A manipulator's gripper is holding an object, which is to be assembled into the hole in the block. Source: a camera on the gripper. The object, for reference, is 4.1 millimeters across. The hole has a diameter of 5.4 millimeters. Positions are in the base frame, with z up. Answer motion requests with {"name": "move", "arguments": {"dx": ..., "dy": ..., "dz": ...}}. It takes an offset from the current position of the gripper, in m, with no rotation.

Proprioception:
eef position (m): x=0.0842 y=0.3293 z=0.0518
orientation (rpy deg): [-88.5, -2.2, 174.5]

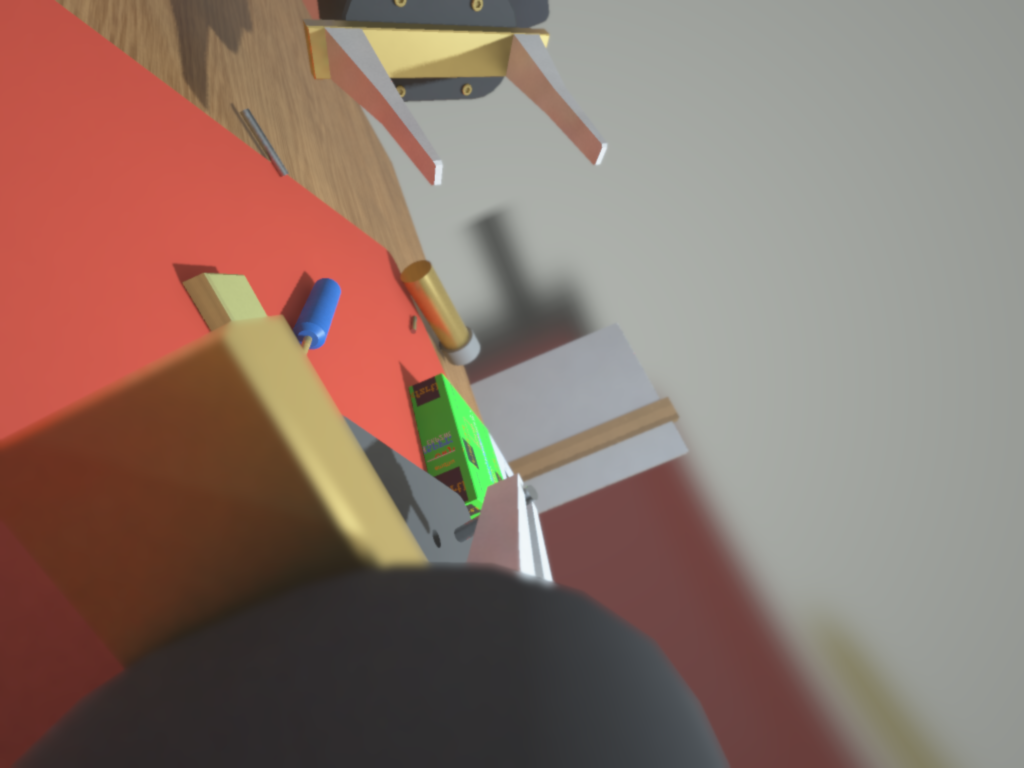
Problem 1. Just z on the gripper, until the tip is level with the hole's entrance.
{"name": "move", "arguments": {"dx": 0.0000, "dy": 0.0000, "dz": -0.0075}}
